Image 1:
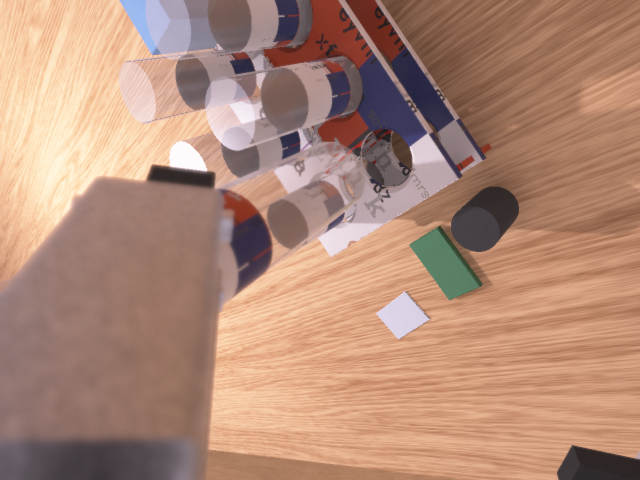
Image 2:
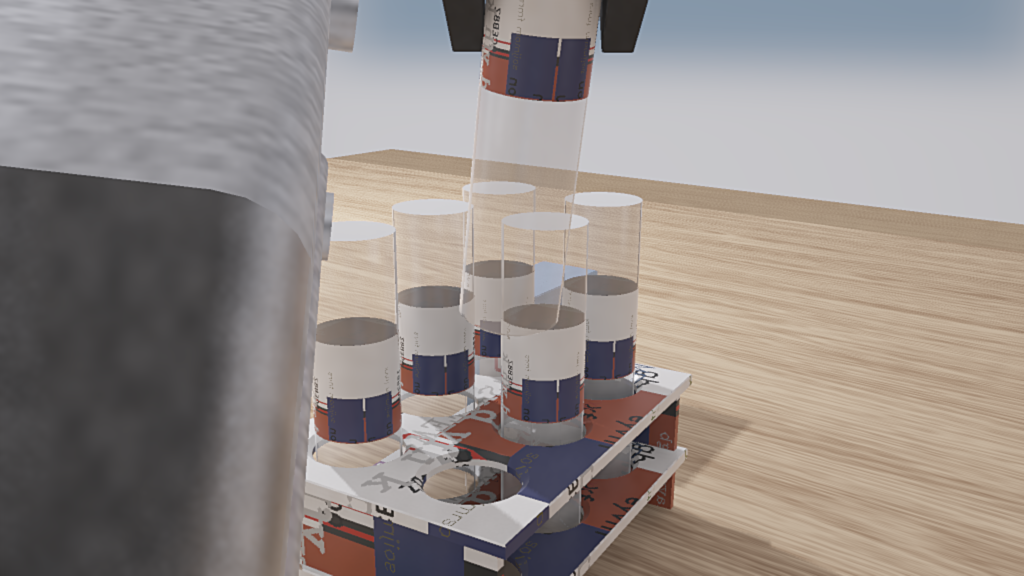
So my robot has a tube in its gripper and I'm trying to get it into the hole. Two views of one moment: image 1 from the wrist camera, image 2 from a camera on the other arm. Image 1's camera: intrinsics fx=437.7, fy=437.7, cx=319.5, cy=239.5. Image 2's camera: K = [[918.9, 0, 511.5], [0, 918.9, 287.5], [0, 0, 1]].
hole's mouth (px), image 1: (383, 160)
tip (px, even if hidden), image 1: (333, 176)
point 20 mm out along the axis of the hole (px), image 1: (359, 172)
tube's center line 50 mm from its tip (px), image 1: (253, 223)
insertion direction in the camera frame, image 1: [0.60, -0.39, 0.69]
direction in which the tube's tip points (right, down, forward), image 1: [0.47, -0.38, 0.79]
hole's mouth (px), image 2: (472, 476)
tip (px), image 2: (508, 315)
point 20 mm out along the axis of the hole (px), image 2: (471, 410)
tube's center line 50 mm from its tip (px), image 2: (529, 128)
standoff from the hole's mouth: 48.6 mm
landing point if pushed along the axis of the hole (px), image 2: (507, 482)
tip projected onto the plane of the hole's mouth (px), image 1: (396, 144)

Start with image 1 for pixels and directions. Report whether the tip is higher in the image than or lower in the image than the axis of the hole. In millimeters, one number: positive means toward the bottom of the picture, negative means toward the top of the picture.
-3.4

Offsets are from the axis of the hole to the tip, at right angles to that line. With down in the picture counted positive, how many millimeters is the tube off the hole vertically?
-3.4 mm

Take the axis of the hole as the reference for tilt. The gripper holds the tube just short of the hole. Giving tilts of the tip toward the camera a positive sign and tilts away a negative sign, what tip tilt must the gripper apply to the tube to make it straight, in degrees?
+9.1°

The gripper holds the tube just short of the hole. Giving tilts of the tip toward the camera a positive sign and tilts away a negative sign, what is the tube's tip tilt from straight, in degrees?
-9.1°

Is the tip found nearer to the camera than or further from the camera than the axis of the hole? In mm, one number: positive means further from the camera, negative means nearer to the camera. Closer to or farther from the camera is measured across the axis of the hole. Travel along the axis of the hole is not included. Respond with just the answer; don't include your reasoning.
-10.1

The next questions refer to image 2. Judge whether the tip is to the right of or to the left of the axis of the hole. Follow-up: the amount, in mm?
right, 9.9 mm

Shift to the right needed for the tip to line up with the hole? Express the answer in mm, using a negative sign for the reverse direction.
-9.9

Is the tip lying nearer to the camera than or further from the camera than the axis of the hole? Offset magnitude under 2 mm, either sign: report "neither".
nearer

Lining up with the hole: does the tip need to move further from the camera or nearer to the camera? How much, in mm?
further, 4.1 mm
